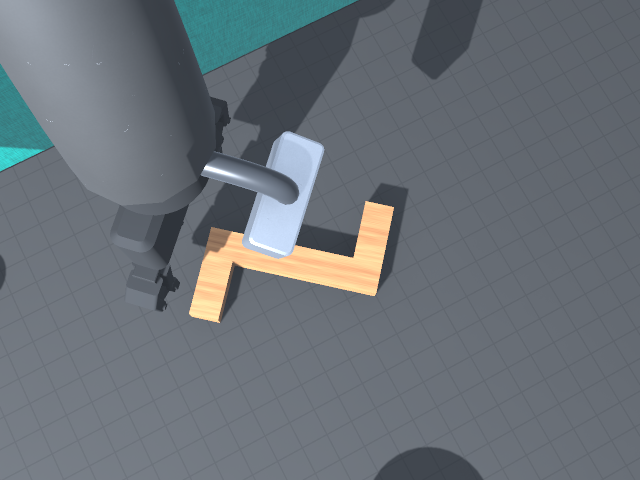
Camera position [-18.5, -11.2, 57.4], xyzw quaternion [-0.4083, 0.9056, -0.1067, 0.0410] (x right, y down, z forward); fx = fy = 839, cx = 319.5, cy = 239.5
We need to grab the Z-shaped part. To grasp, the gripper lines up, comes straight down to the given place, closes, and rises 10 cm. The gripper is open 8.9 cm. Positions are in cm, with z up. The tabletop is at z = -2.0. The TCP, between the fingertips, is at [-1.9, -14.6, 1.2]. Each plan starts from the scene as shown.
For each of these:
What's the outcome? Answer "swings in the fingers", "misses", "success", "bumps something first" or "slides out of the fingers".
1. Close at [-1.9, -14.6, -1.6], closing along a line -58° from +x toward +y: misses
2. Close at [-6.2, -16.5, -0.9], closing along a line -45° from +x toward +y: success
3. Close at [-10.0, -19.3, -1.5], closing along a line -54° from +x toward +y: success
